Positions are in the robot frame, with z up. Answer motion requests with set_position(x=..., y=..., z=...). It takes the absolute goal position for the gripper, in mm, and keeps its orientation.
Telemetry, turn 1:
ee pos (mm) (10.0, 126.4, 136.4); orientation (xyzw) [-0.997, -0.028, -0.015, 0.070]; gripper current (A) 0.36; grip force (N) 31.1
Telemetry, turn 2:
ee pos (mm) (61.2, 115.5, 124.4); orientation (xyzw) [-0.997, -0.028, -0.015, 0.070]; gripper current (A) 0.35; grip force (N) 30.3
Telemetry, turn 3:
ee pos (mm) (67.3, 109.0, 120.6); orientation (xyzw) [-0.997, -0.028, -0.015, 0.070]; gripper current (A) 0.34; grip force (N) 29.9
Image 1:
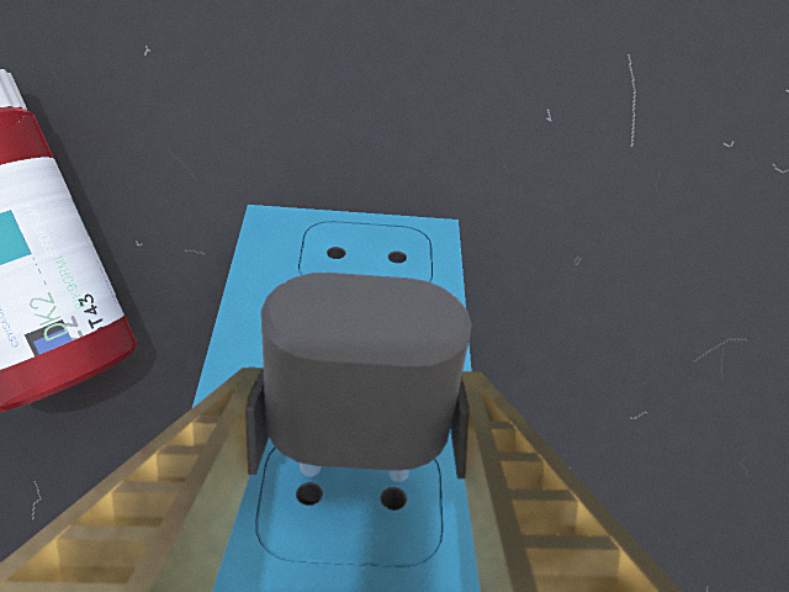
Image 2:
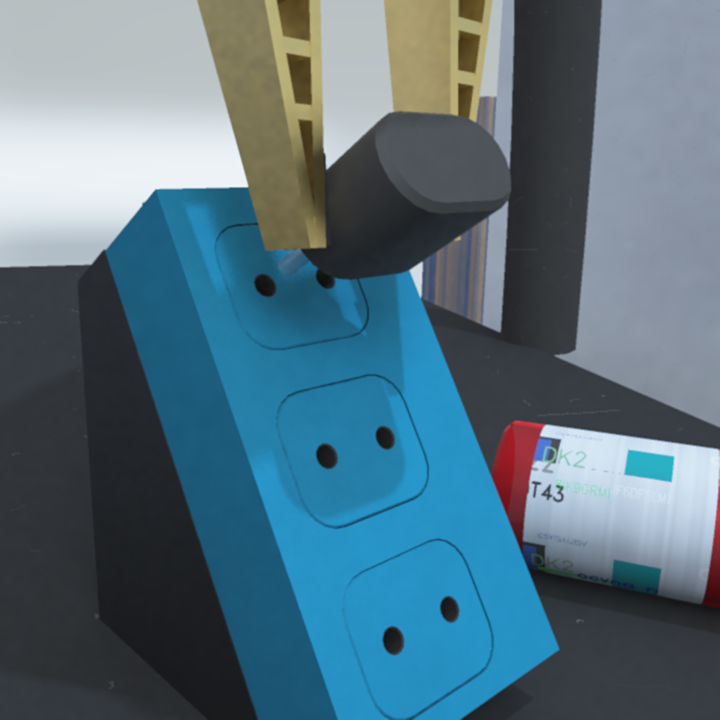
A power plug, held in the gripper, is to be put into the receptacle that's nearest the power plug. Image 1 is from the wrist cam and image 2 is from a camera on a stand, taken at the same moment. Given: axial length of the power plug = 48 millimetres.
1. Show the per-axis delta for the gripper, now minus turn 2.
(6.1, -6.5, -3.8)
